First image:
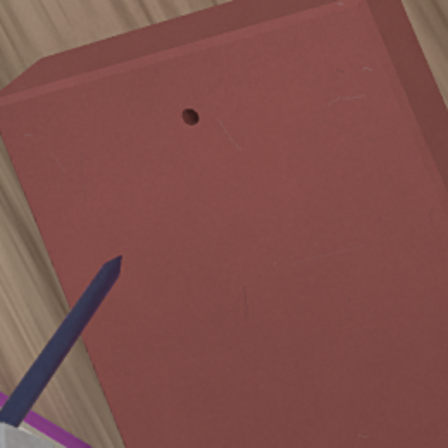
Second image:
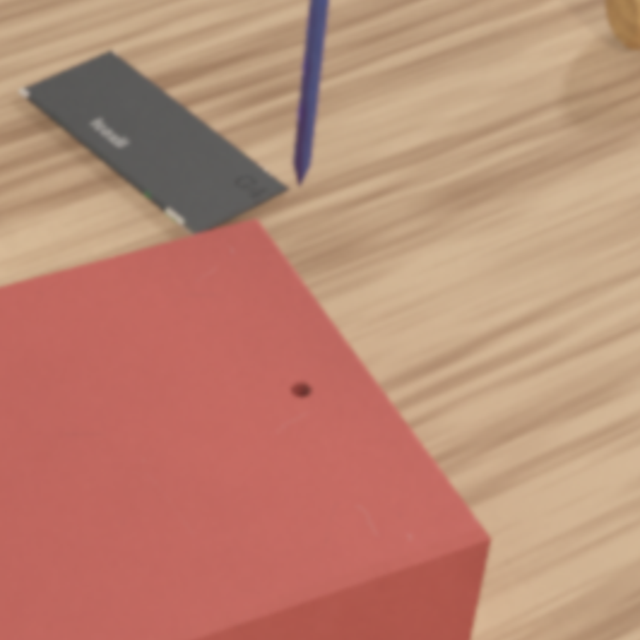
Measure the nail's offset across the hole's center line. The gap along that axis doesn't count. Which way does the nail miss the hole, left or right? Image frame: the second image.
left
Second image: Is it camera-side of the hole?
Yes.
